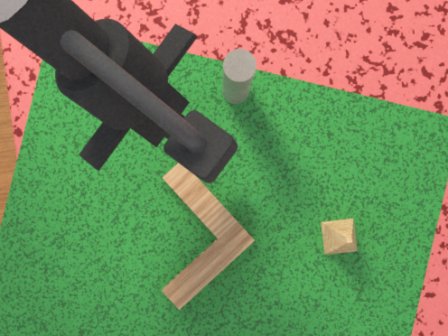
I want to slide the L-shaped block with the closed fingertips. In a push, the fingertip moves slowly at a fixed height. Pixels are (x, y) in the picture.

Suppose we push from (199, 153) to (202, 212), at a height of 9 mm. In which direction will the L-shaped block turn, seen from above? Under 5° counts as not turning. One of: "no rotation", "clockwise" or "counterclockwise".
counterclockwise
